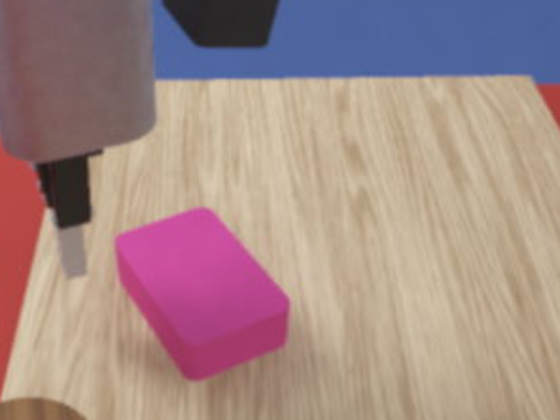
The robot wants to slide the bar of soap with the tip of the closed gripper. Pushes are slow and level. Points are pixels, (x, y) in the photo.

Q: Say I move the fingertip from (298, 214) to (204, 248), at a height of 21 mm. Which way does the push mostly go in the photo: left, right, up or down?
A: left

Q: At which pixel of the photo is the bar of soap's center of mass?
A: (198, 288)

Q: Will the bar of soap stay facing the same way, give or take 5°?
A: No.
